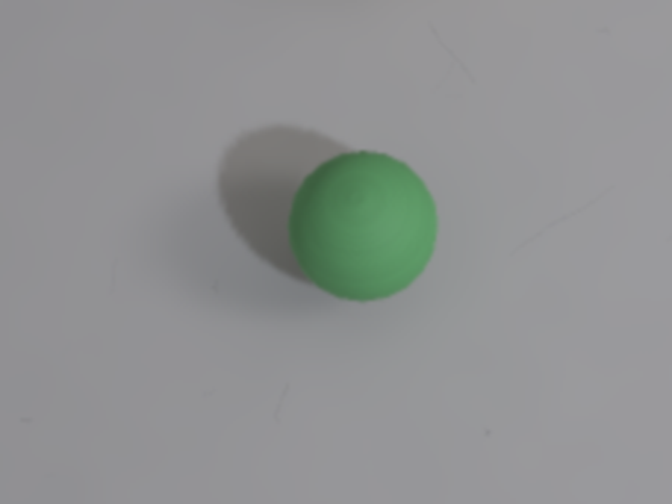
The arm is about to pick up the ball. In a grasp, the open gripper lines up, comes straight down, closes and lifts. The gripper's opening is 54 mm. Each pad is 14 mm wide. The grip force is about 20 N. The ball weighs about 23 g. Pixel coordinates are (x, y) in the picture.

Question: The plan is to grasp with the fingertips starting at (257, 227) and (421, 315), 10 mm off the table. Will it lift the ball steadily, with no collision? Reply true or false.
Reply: true
